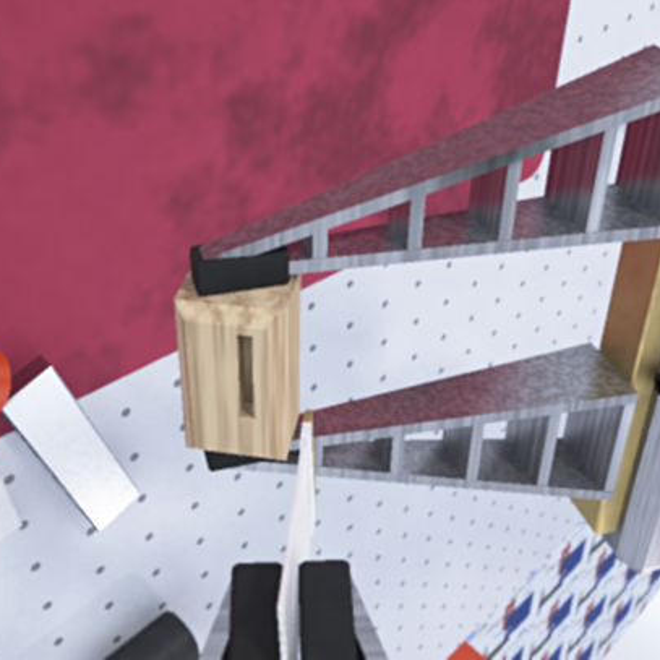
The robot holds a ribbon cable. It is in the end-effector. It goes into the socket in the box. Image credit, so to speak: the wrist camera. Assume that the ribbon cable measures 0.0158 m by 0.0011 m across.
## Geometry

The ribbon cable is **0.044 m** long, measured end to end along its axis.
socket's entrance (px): (245, 378)
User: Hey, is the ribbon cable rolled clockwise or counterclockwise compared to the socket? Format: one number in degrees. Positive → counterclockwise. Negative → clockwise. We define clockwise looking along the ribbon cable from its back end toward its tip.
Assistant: +5
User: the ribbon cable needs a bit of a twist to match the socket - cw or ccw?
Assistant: cw
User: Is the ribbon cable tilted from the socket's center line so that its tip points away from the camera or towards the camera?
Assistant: away
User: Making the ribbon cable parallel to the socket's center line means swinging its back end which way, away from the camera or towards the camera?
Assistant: away
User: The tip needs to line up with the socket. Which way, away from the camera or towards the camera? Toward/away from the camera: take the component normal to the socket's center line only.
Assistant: towards
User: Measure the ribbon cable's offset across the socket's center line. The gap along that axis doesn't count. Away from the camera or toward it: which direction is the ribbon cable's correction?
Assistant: Toward the camera.
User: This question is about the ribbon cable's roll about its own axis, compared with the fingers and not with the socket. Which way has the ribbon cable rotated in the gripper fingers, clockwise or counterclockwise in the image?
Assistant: Counterclockwise
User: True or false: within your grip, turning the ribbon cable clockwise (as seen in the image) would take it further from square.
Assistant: False
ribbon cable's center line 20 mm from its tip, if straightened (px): (285, 553)
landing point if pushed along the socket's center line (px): (320, 414)
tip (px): (310, 454)
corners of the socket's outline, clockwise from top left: (236, 335), (251, 337), (253, 419), (239, 417)
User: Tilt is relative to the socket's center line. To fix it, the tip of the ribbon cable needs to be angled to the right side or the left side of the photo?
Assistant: It needs to be angled to the right side.
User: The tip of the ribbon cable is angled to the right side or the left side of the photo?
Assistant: It is angled to the left side.
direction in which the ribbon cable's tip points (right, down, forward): [0.05, -0.32, 0.94]
